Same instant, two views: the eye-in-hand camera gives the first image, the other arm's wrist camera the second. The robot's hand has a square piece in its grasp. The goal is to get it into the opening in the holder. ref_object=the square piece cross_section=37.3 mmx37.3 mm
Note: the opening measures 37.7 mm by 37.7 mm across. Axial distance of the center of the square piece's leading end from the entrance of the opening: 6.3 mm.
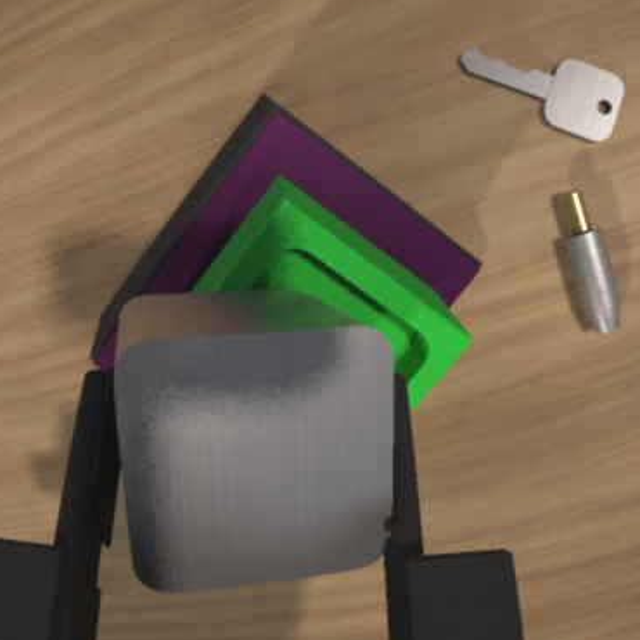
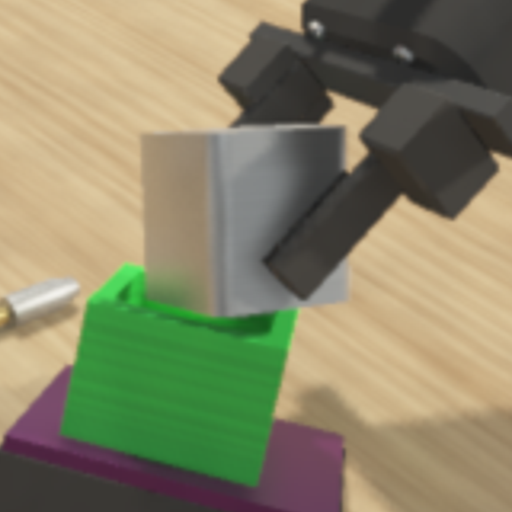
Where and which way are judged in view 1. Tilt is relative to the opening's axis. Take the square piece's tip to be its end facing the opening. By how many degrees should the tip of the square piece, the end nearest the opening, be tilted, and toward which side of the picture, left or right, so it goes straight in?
11° to the right
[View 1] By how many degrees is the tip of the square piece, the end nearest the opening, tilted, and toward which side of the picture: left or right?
11° to the left
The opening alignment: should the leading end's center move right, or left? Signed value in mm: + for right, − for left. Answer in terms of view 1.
17
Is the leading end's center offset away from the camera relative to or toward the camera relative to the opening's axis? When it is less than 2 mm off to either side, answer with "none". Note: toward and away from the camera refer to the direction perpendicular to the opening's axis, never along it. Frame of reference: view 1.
none
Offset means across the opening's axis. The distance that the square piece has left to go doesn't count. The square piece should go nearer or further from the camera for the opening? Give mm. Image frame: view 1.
Nearer, 1 mm.
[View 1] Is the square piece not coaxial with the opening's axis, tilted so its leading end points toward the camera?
no
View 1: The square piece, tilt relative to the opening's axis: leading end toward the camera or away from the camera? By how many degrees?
away, 10°
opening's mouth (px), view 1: (307, 367)
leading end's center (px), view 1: (222, 388)
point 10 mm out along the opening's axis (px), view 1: (311, 389)
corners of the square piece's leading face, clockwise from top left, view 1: (117, 296), (315, 286), (319, 468), (131, 485)
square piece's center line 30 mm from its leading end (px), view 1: (249, 442)
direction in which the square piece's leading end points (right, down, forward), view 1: [-0.23, -0.01, 0.97]
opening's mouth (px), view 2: (199, 301)
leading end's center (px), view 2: (245, 298)
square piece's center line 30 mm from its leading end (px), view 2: (241, 171)
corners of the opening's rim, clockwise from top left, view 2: (139, 269), (280, 303), (269, 338), (111, 299)
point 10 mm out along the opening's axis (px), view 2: (208, 263)
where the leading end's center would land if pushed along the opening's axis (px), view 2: (239, 323)
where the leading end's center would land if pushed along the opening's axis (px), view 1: (223, 375)
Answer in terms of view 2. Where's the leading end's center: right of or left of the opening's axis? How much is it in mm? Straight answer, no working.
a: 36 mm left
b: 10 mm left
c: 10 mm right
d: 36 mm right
c
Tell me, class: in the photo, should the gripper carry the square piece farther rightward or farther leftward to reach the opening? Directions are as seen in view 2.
It should carry it farther leftward.
